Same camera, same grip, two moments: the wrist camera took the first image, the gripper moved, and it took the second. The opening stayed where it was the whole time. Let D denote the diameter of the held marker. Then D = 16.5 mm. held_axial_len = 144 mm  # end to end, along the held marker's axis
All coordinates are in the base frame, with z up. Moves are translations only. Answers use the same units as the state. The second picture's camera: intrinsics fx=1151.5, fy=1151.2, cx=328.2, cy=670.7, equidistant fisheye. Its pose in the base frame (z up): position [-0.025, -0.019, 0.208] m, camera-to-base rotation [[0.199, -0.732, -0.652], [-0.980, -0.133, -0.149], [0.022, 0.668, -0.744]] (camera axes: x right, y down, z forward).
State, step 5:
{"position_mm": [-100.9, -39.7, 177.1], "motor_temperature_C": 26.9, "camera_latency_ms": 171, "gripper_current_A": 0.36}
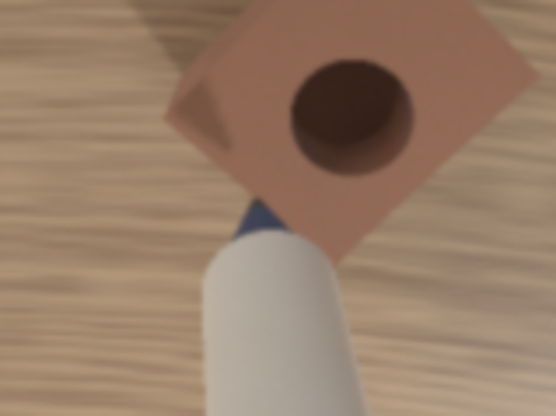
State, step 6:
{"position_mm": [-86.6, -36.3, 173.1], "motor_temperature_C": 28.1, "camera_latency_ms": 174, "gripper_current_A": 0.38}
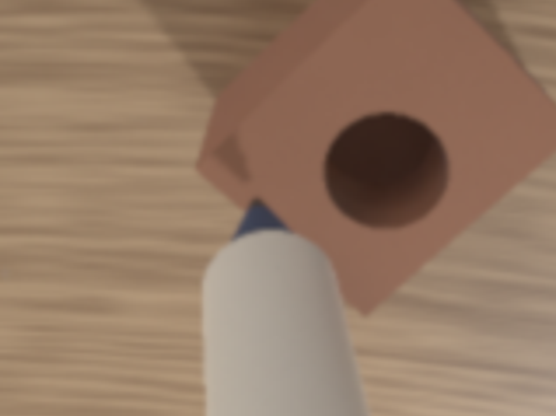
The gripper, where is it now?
[-86.6, -36.3, 173.1]
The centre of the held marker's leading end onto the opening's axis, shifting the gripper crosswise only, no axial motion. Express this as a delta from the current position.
[7.1, -17.6, 0.0]
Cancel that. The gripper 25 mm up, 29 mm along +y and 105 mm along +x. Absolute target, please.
[18.4, -7.3, 198.1]
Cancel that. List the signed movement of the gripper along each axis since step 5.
[14.3, 3.4, -4.0]
